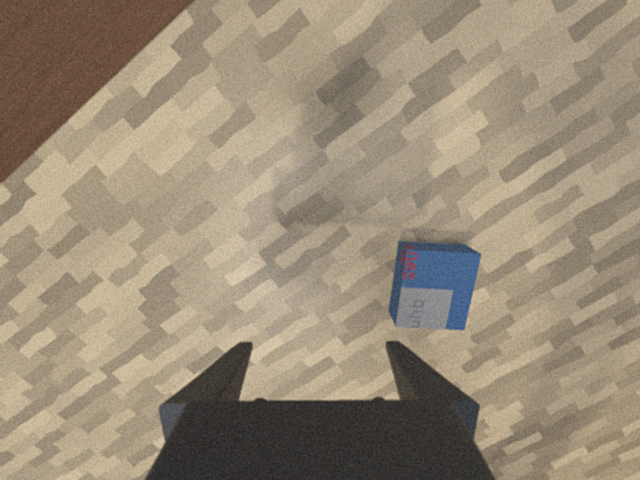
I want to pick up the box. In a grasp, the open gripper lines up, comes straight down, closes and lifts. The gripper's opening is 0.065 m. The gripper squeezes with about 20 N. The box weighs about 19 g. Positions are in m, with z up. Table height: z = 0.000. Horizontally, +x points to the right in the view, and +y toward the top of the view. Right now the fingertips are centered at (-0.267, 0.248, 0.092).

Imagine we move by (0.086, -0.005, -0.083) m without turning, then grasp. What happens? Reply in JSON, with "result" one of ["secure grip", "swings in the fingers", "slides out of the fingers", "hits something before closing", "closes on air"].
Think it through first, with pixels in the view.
Open fingertips: (388, 283) and (472, 283)
Their height above the table: 0.009 m
Way in: clear.
The fingers overlap it by 0.015 m from their tips.
Width at the pads: 0.052 m
Once gripped, the pads press on it head-on.
Weight: about 19 g
Center of mass: (430, 285), 0.001 m horizontally from the middle of where it's gripped
The pads can hold that.
Answer: {"result": "secure grip"}
